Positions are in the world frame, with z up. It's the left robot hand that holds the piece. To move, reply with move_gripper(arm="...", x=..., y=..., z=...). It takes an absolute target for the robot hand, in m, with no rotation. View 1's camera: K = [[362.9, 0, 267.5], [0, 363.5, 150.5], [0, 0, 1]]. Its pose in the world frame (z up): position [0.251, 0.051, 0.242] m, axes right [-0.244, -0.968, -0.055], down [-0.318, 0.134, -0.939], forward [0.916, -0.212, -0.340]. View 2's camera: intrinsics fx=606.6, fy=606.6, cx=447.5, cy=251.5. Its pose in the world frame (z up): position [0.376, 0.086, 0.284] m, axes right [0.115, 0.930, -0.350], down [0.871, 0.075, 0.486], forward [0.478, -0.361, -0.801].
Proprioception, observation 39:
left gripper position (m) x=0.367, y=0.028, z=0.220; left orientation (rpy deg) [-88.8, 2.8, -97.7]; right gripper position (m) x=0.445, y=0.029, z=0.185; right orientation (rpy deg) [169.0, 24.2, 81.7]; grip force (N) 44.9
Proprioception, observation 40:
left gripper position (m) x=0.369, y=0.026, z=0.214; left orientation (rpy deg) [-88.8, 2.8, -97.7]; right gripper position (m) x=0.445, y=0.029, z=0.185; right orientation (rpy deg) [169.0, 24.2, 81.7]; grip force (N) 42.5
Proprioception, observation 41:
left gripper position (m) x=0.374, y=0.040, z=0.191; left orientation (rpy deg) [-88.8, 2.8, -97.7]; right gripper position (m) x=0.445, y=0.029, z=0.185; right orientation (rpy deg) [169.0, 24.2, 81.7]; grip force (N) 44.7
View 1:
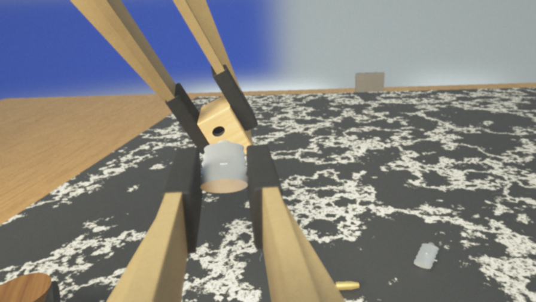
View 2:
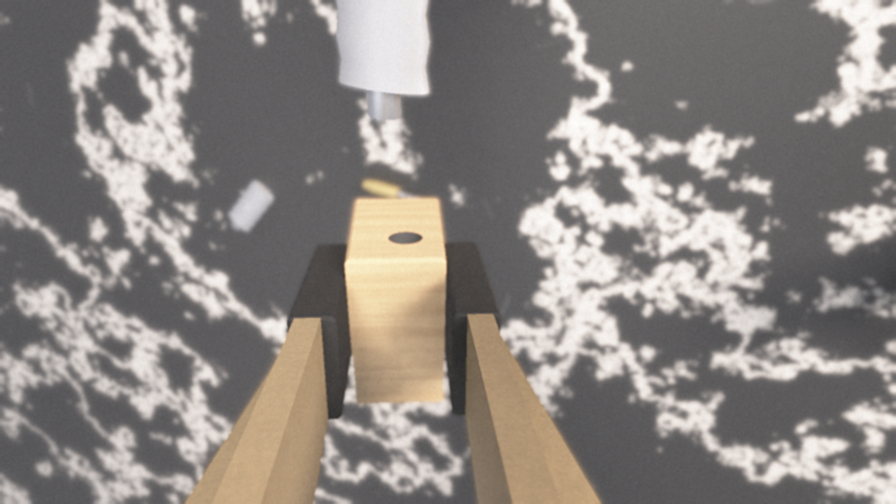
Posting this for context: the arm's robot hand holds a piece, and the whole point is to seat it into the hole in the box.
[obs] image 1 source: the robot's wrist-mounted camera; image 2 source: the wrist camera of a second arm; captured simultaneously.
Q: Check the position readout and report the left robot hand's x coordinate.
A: 0.374 m
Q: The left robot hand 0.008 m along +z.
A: move_gripper(arm="left", x=0.374, y=0.040, z=0.199)
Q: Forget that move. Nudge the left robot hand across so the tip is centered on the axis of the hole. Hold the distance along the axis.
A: move_gripper(arm="left", x=0.374, y=0.043, z=0.190)
